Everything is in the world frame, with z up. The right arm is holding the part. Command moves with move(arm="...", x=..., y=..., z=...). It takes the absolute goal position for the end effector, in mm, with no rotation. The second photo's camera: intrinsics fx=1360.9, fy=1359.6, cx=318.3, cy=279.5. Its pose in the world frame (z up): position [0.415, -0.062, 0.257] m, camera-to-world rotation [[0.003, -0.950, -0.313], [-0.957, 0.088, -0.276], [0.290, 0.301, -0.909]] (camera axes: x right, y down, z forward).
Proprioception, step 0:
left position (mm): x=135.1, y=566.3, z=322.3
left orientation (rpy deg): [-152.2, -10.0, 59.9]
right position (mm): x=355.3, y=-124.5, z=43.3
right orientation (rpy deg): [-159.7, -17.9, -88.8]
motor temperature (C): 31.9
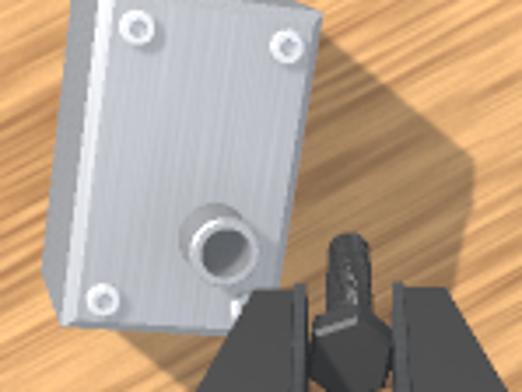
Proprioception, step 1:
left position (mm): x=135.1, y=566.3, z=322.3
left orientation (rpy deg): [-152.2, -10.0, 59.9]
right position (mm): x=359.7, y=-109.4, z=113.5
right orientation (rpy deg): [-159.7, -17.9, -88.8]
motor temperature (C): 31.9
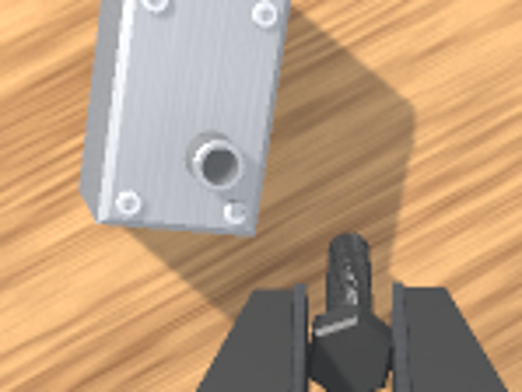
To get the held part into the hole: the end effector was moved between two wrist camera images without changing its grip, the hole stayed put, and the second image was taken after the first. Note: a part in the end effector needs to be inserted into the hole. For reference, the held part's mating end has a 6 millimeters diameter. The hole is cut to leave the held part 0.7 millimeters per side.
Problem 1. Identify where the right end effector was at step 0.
x=355.3, y=-124.5, z=43.3

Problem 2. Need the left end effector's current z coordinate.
322.3

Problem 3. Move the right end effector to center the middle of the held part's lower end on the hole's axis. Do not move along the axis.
move(arm="right", x=353.1, y=-109.5, z=113.5)

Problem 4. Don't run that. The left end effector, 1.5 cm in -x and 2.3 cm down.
move(arm="left", x=120.1, y=566.3, z=299.3)
